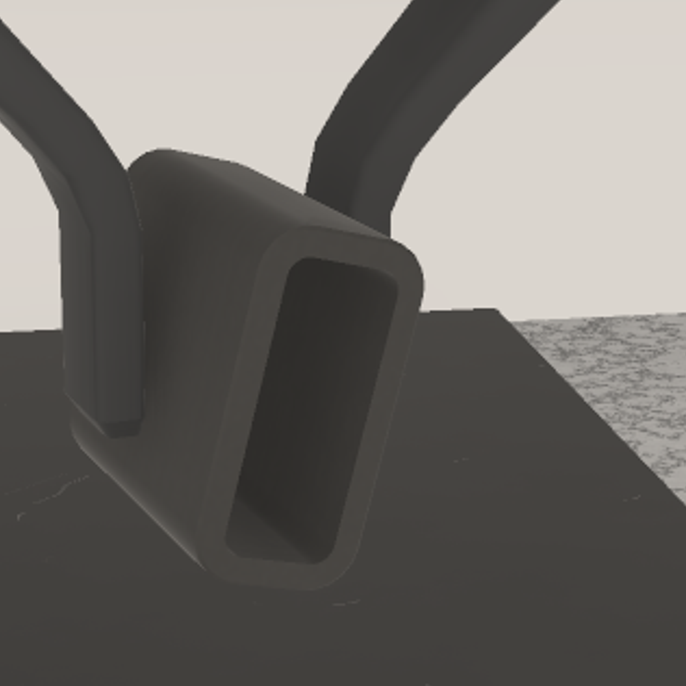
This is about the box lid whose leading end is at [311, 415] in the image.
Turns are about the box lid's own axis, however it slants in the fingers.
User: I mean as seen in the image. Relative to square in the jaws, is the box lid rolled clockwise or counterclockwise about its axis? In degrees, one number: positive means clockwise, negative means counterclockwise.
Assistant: 14
